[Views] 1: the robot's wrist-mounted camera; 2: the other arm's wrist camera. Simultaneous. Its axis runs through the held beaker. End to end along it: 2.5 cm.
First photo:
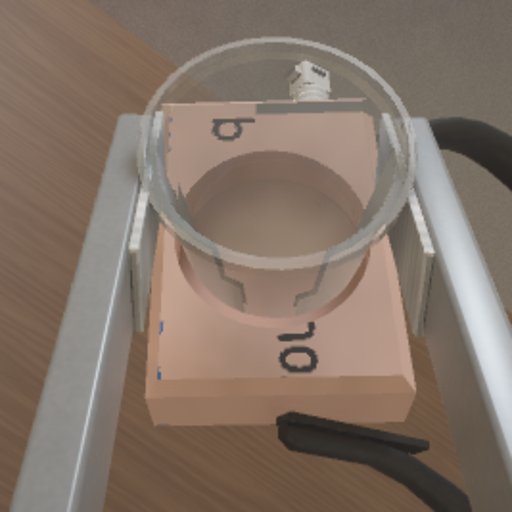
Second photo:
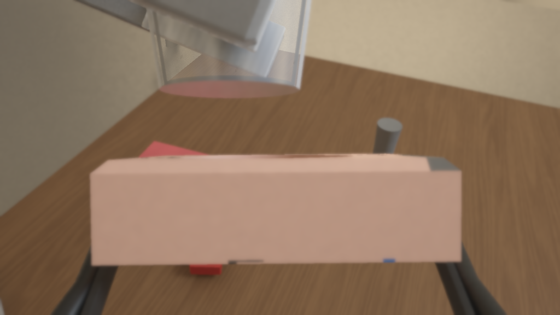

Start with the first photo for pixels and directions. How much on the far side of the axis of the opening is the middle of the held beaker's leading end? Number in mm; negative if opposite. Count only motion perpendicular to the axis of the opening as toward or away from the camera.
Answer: -7
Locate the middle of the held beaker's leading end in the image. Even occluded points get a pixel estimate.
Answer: (273,232)
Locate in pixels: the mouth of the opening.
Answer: (272,232)
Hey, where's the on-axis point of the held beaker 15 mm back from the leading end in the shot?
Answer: (274,179)
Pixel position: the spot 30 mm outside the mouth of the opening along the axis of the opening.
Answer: (273,129)
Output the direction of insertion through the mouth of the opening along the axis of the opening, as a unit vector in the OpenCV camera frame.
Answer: [0.04, 0.66, 0.75]
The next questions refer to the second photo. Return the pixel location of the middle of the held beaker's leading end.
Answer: (230,90)
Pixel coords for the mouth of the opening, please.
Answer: (267,156)
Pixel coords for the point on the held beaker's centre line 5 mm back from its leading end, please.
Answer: (230,65)
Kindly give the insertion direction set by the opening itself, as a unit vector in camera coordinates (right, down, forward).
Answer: [0.01, 1.00, 0.02]
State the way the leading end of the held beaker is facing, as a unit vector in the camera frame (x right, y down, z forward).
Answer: [0.01, 1.00, 0.02]
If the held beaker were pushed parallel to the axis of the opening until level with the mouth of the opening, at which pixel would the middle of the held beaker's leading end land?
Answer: (231,156)
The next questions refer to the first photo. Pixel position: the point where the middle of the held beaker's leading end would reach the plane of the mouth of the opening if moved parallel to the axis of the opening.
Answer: (272,271)
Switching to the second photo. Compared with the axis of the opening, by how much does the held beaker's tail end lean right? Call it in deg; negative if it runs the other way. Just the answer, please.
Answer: 0.0
